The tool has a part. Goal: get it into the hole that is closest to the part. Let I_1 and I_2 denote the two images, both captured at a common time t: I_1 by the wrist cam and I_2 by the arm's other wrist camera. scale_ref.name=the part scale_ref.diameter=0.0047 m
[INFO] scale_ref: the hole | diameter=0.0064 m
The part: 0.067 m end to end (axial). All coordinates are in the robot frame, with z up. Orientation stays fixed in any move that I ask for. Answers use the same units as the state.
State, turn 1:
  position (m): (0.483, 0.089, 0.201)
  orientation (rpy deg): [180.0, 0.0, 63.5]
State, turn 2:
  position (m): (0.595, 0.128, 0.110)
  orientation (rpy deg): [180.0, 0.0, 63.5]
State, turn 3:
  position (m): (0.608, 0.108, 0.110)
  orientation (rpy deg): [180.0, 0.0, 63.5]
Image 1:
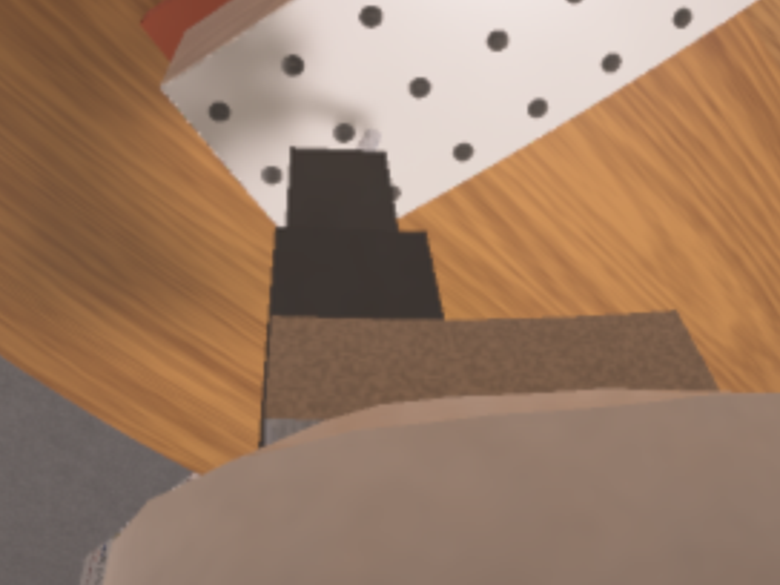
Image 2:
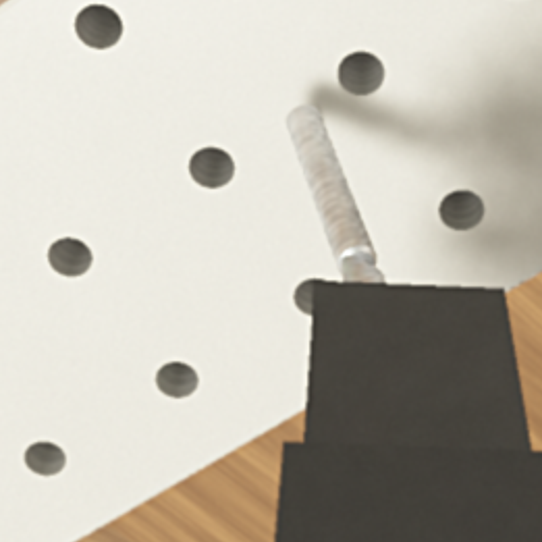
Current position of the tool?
(0.608, 0.108, 0.110)
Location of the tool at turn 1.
(0.483, 0.089, 0.201)
